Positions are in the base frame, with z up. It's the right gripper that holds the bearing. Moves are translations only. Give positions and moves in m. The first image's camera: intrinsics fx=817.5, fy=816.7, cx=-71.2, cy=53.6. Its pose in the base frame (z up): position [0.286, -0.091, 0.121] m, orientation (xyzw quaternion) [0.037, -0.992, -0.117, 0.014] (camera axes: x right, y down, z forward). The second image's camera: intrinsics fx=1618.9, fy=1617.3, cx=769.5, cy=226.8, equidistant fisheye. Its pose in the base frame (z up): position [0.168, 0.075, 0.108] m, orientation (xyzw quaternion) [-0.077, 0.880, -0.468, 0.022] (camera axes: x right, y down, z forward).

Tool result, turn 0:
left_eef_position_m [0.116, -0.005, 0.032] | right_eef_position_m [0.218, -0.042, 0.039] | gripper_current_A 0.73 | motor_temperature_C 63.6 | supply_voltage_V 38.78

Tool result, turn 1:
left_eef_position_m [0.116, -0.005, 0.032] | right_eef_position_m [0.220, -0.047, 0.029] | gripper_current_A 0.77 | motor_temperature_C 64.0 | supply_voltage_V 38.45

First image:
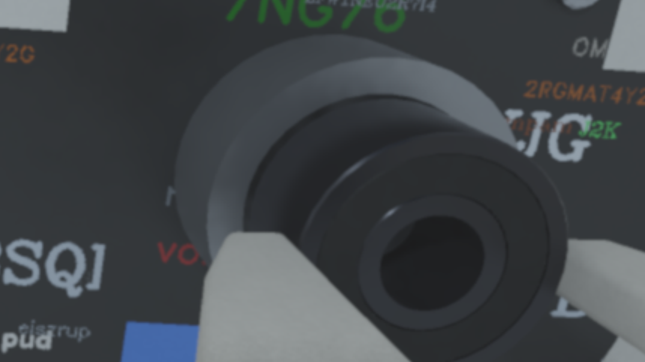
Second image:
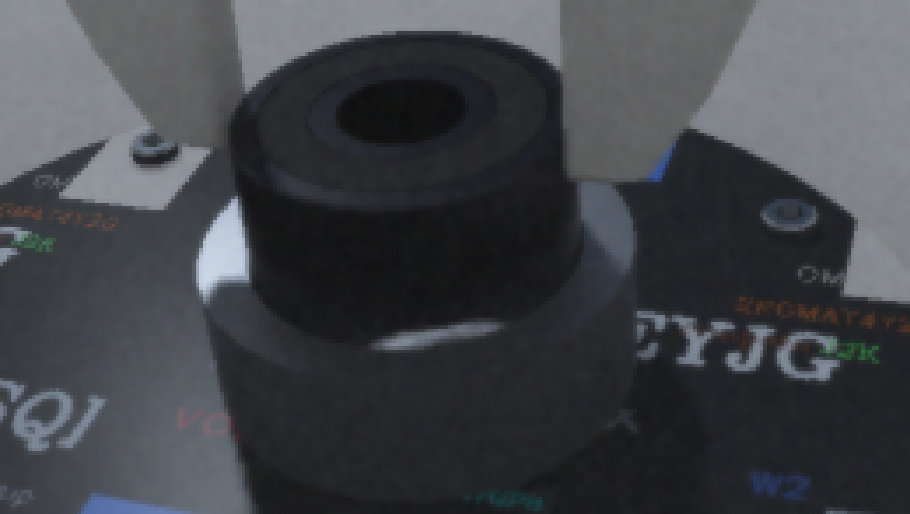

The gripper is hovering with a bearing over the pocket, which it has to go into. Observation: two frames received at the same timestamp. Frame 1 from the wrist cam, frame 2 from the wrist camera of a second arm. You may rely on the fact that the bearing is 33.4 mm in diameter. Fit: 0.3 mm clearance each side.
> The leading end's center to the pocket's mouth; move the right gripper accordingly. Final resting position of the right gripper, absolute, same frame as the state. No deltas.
[0.220, -0.047, 0.027]

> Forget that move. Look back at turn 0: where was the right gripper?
[0.218, -0.042, 0.039]

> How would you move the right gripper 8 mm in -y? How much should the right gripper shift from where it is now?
[0.000, -0.008, 0.000]
